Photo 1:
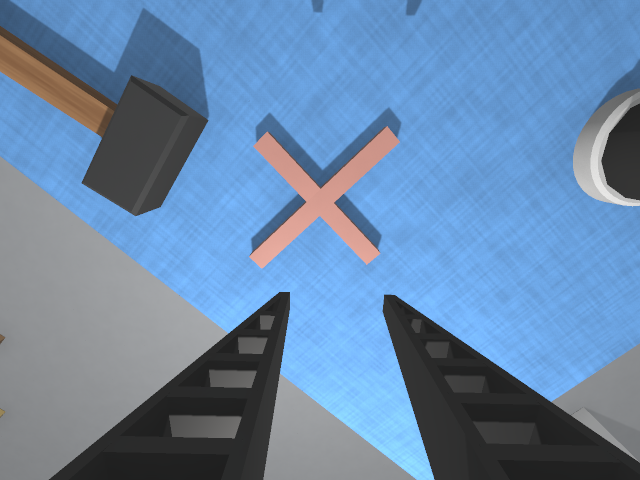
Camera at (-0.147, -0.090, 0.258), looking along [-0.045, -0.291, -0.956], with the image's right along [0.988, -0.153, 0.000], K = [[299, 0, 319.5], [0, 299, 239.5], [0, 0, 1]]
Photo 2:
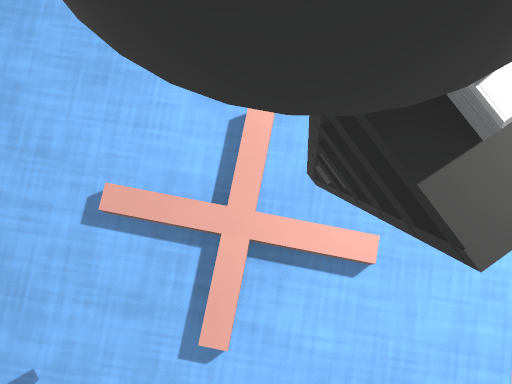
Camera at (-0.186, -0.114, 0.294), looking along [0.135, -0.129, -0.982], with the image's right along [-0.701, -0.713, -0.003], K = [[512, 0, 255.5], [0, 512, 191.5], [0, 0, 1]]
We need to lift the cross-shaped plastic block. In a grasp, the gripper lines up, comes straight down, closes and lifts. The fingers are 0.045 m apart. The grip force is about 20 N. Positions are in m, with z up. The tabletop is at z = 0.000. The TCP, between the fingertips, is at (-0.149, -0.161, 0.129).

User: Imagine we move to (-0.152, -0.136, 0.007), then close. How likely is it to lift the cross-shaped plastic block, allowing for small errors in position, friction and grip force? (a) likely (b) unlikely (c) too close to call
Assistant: c

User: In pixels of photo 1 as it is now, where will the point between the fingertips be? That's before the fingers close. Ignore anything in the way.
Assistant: (322, 205)

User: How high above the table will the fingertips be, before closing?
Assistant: 0.007 m

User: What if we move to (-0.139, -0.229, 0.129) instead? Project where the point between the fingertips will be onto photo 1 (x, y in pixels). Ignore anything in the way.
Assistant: (371, 409)

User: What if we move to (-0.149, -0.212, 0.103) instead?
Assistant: (345, 354)

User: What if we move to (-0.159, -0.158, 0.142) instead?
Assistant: (316, 314)

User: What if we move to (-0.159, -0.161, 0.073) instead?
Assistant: (317, 261)

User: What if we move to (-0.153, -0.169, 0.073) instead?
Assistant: (328, 271)

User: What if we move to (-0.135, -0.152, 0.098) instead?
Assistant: (356, 258)

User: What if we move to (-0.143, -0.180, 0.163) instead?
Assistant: (363, 386)

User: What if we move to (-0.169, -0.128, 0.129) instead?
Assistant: (285, 243)
